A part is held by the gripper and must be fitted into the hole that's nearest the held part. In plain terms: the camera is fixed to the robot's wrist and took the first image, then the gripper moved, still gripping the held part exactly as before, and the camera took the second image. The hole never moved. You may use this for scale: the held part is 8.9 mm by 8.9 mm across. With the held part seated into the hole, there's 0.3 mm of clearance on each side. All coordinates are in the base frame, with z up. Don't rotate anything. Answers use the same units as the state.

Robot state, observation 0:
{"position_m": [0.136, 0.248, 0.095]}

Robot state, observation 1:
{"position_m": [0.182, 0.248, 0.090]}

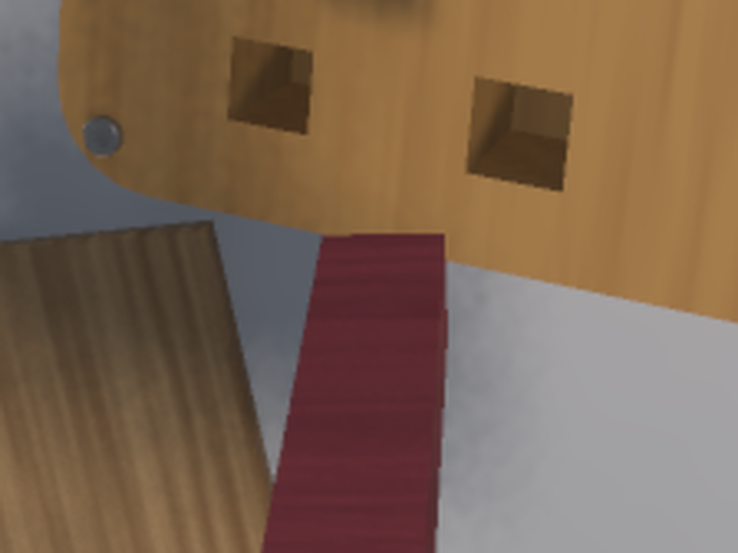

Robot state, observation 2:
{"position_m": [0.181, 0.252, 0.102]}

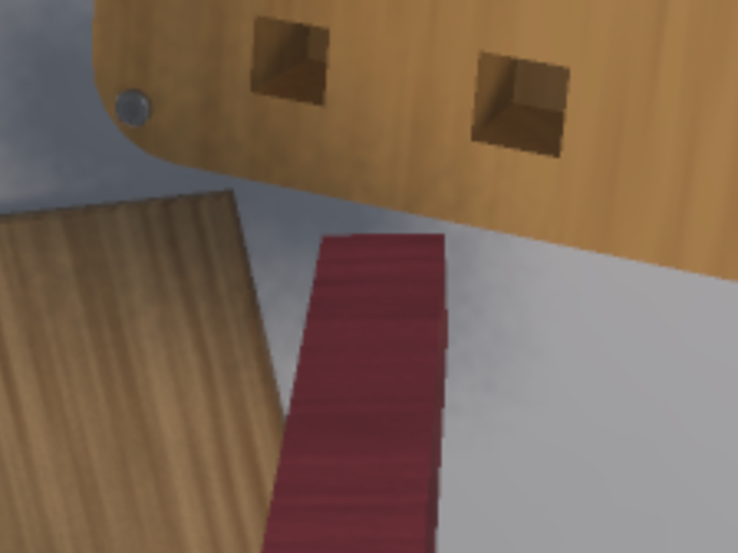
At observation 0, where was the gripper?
[0.136, 0.248, 0.095]
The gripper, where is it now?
[0.181, 0.252, 0.102]
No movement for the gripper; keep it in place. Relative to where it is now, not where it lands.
[0.000, 0.000, 0.000]
